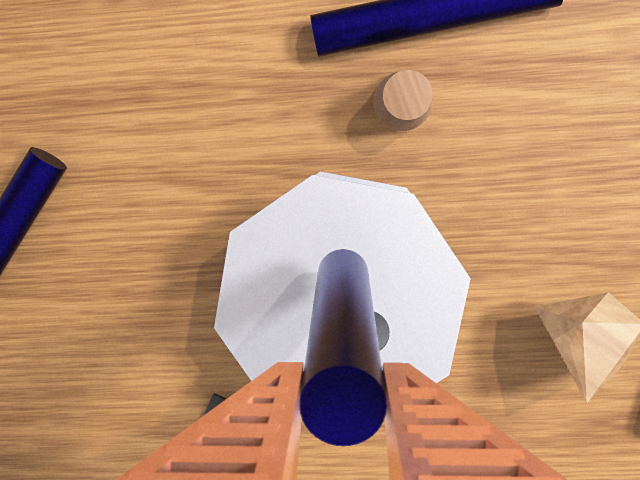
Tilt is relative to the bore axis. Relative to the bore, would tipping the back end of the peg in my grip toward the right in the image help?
No
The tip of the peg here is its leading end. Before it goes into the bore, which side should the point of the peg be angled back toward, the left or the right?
It should be angled back toward the right.
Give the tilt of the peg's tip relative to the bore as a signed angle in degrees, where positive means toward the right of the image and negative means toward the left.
-2°
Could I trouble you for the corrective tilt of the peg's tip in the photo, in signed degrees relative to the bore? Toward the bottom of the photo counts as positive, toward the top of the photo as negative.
+5°
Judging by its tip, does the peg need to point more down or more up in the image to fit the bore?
down
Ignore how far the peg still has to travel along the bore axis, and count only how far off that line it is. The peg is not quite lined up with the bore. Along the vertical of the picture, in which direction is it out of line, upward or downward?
Upward
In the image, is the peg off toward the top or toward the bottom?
Top
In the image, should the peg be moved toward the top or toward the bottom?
Bottom
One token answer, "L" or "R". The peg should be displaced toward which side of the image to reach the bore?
R
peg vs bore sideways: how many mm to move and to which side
6.7 mm, right
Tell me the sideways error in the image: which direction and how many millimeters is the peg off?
Left, 6.7 mm
